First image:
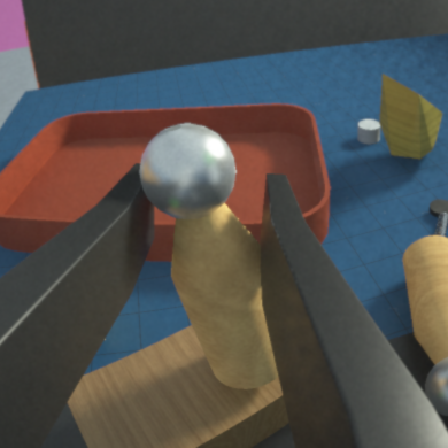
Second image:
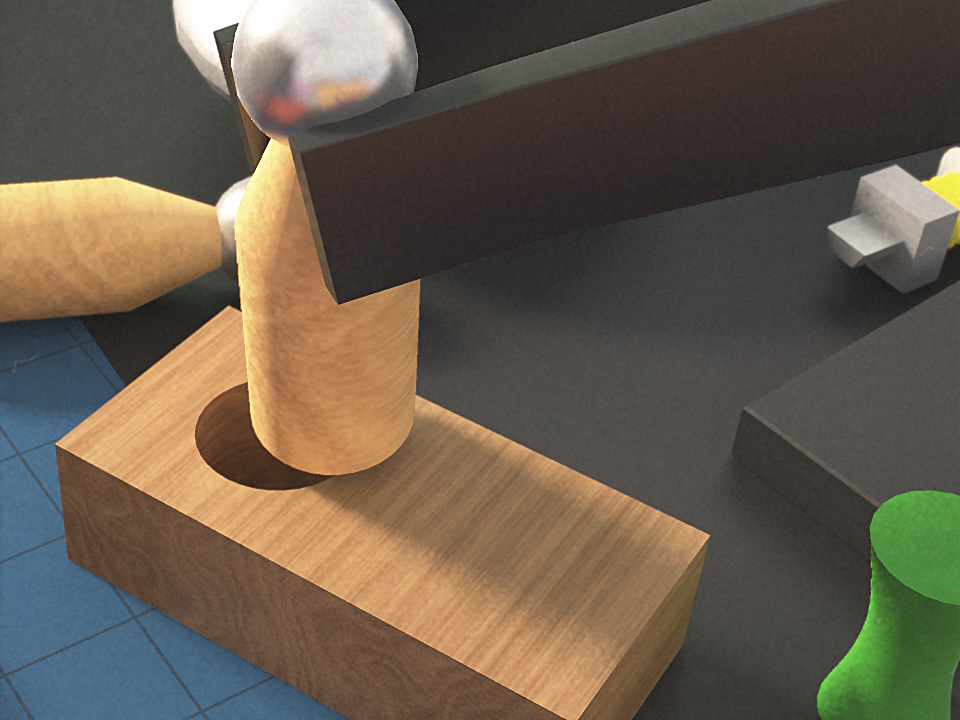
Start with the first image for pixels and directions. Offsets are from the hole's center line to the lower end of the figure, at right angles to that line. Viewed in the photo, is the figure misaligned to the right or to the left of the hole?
Left

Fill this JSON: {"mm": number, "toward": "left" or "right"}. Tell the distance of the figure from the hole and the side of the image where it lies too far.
{"mm": 3, "toward": "left"}

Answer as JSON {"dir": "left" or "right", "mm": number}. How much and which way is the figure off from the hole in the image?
{"dir": "left", "mm": 3}

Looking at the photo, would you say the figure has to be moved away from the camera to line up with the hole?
Yes

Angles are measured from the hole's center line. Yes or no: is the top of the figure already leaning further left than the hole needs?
yes

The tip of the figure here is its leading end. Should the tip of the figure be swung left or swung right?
It should be swung left.

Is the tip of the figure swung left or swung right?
It's swung right.

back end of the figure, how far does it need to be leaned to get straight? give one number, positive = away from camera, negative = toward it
-6.1°
